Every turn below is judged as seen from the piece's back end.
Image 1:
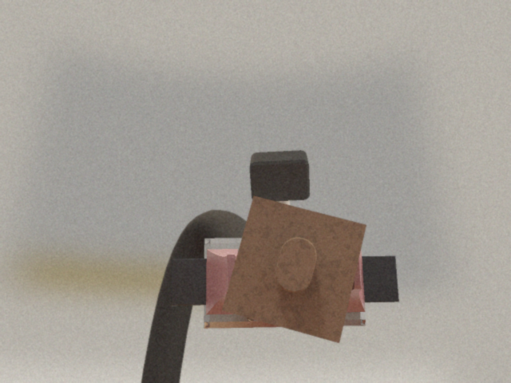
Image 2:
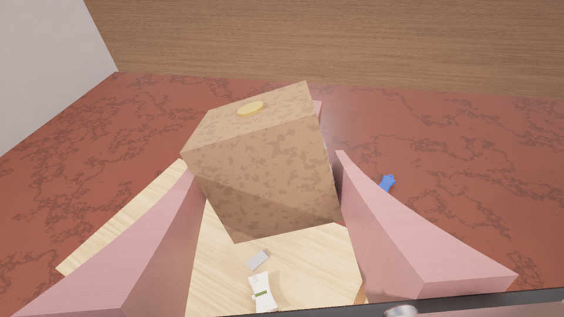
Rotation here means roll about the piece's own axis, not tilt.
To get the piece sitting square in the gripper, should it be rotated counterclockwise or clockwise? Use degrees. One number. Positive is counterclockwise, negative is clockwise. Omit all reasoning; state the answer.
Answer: -15.9

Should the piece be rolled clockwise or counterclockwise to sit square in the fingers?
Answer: clockwise
